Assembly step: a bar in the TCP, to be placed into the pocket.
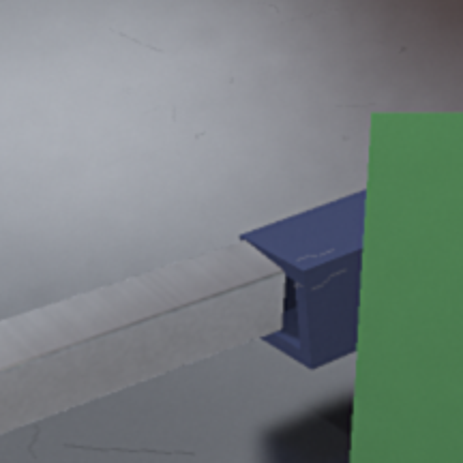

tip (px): (261, 285)
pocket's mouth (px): (275, 302)
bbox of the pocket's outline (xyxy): [249, 255, 300, 349]
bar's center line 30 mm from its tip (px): (72, 351)
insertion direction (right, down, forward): [0.77, -0.32, 0.55]
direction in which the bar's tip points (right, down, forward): [0.75, -0.29, 0.59]

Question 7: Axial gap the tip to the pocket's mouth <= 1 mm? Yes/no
no
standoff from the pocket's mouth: 6.3 mm
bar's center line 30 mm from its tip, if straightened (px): (71, 358)
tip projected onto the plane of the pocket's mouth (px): (298, 271)

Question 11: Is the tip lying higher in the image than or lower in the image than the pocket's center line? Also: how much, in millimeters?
higher, 2.9 mm

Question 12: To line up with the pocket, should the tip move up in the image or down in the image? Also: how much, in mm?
down, 2.9 mm

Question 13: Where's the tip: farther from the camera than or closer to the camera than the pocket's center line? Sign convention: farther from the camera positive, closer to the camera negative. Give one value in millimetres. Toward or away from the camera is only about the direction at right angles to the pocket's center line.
-9.8

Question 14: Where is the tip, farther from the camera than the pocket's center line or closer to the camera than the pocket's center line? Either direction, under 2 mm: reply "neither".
closer

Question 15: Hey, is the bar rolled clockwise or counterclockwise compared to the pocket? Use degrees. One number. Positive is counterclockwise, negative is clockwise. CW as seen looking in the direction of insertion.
-10

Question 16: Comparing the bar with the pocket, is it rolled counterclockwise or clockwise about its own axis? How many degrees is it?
clockwise, 10°

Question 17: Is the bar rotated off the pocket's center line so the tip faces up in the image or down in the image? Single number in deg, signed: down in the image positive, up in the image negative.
1
